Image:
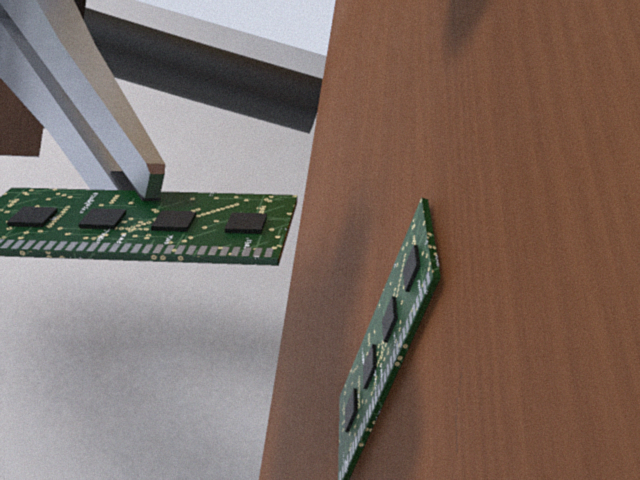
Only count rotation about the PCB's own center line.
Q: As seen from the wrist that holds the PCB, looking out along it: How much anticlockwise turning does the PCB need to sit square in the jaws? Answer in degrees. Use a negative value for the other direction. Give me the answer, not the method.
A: 17

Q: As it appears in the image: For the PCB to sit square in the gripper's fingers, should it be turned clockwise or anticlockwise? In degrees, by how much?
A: 17 degrees clockwise

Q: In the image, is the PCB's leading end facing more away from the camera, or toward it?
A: Toward
